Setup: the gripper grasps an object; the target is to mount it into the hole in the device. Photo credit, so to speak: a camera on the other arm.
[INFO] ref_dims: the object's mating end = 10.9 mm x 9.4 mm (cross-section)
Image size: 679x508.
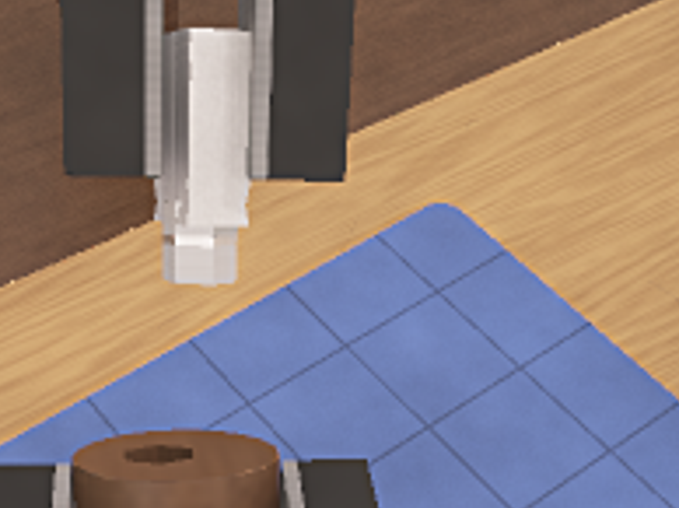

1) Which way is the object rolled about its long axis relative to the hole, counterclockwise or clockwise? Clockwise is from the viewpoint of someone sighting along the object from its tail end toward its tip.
counterclockwise
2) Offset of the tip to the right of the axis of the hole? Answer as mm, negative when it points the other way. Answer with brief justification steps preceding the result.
Tip at [199, 281], hole at [158, 454]
Gap along the axis ≈ 25.6 mm
Pushed straight in, it lands at [203, 451]
Its miss has a component of 44.4 px right
Scale that way ≈ 6.52 px/mm
Offset = 44.4 / 6.52 = 6.8 mm
So: +6.8
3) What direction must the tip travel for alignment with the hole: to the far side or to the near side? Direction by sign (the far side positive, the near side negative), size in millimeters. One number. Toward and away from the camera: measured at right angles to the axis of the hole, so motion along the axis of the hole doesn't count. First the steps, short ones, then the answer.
Tip at [199, 281], hole at [158, 454]
Gap along the axis ≈ 25.6 mm
Pushed straight in, it lands at [203, 451]
Its miss has a component of 1.9 px to the far side
Scale that way ≈ 1.61 px/mm
Offset = 1.9 / 1.61 = 1.2 mm
So: -1.2
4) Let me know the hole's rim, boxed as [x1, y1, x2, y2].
[124, 445, 194, 463]
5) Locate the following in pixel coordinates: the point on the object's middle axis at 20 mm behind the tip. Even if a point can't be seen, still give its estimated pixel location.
[201, 135]
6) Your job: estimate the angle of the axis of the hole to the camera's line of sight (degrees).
76
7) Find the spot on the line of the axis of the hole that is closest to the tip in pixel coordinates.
[152, 283]
